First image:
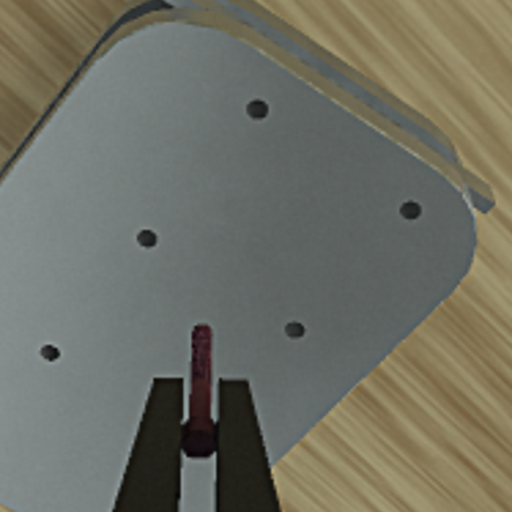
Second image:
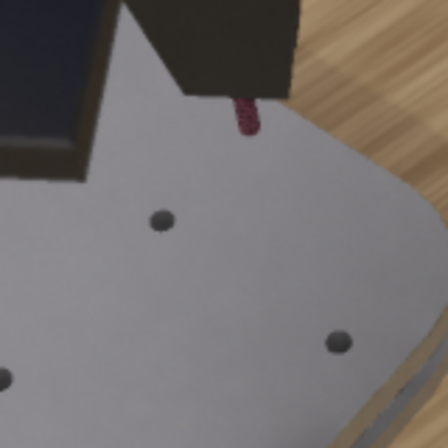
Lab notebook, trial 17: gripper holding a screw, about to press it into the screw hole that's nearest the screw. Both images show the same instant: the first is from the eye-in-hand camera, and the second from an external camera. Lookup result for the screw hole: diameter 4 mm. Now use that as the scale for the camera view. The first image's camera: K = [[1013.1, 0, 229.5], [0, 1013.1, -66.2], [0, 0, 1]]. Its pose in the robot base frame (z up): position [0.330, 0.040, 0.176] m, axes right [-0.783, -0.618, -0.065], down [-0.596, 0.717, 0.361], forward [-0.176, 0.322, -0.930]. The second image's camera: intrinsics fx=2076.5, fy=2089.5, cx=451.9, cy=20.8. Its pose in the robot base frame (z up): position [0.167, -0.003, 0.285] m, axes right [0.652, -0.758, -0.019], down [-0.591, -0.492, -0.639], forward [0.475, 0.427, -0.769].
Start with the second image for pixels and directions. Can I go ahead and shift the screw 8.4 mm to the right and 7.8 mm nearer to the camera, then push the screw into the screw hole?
Not yet. Swing the screw's back end 4 degrees further from the camera, pivoting on its tip. Then make that move, and push it straight in.

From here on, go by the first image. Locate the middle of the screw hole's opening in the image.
[257, 109]

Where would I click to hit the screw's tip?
[202, 331]

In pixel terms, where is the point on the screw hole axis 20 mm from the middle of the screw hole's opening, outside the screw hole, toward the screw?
[252, 174]

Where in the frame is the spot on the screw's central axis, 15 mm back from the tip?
[200, 416]

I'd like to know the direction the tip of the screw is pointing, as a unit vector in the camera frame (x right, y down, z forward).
[-0.01, -0.37, 0.93]

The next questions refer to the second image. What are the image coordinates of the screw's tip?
[249, 127]

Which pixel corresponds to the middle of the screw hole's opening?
[338, 342]

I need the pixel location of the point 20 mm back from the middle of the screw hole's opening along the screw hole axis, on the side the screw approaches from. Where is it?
[330, 268]

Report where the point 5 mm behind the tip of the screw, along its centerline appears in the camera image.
[245, 107]

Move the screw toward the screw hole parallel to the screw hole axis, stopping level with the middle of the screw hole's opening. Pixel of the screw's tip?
[277, 306]

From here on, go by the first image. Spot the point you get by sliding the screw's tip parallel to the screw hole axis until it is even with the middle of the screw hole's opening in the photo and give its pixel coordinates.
[224, 154]

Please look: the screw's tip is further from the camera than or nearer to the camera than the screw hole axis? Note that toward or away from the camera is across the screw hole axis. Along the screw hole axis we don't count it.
further

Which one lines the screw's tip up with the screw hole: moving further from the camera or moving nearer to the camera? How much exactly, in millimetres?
nearer, 10.2 mm
